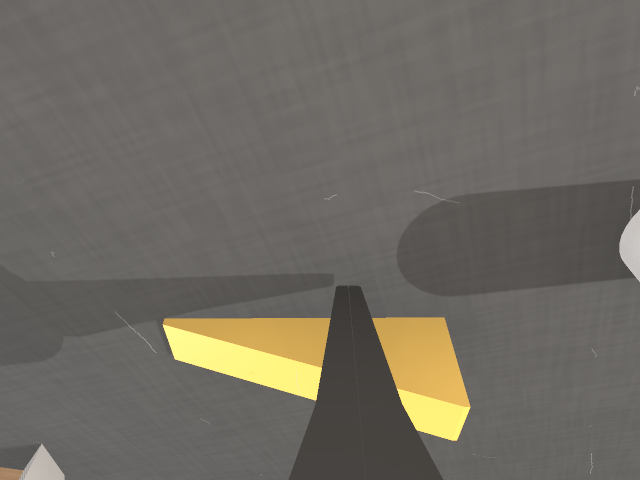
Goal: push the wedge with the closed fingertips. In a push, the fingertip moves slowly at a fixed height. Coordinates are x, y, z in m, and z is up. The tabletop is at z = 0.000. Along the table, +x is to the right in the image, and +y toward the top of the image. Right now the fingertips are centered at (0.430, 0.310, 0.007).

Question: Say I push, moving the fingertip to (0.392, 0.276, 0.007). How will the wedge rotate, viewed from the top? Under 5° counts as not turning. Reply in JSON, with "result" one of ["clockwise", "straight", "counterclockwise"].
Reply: {"result": "counterclockwise"}

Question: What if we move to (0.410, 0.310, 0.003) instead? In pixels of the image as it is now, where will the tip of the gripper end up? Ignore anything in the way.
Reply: (291, 283)
